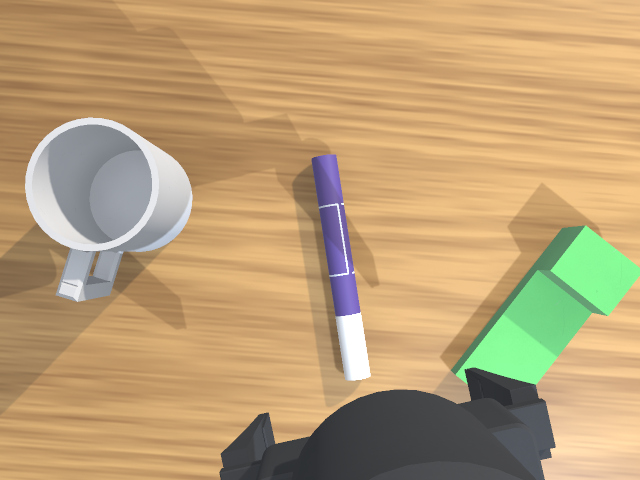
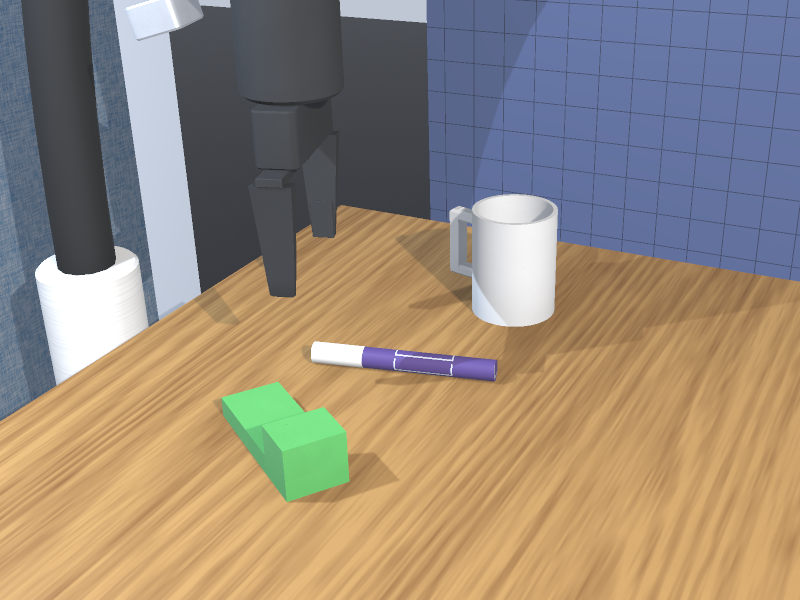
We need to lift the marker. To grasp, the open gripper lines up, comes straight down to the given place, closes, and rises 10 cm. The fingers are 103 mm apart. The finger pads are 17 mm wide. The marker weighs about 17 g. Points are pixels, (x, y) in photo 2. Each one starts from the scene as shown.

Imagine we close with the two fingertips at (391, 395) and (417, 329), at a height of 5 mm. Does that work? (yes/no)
yes

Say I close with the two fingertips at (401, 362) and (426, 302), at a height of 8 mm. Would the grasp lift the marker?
No

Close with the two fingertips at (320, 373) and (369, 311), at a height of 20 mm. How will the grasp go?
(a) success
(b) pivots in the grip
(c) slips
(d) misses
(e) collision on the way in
d

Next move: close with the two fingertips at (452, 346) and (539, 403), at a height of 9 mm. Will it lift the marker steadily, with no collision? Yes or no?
No

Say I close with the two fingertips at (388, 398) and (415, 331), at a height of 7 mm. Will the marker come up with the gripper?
Yes.

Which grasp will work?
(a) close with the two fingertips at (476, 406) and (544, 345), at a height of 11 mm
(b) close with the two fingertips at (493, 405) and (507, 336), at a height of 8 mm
(b)
